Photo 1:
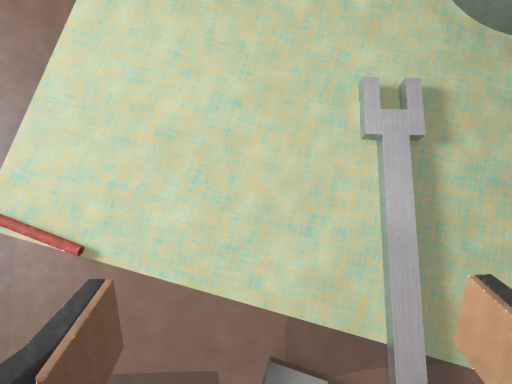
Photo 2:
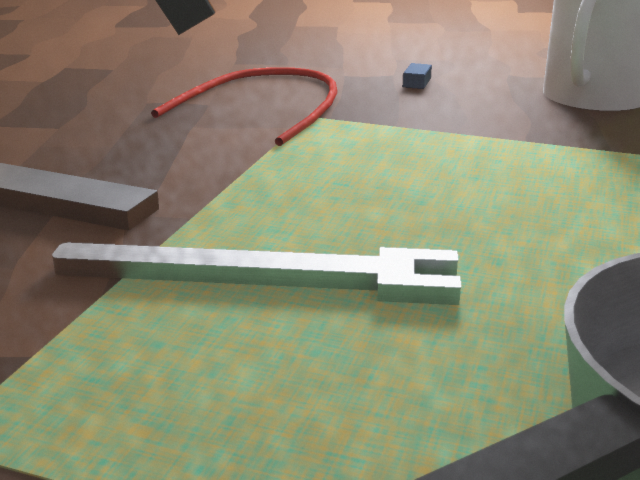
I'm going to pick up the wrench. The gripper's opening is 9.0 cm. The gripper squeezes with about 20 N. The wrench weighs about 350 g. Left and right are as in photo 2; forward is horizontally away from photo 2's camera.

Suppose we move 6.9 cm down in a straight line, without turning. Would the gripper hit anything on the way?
No
